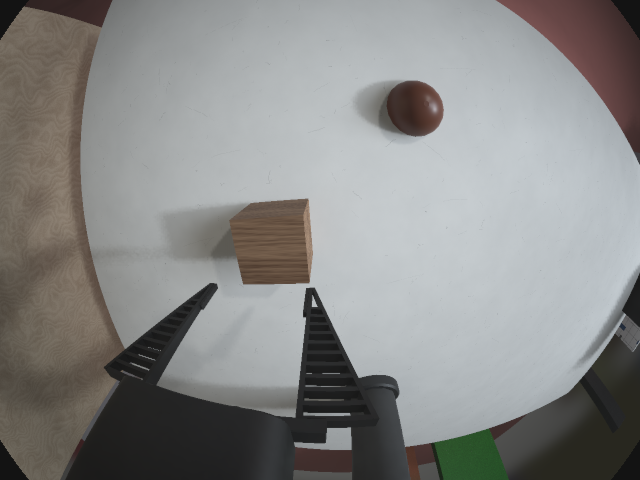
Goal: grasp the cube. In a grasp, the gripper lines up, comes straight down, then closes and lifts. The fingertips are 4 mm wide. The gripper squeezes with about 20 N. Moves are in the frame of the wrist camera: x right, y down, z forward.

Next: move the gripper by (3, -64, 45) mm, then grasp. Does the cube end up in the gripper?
No

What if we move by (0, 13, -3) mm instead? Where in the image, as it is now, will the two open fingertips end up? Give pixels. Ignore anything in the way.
(217, 304) and (306, 310)

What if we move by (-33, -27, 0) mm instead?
(178, 247) and (256, 248)

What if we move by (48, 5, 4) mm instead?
(284, 295) and (376, 295)

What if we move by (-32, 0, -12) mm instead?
(172, 285) and (253, 292)
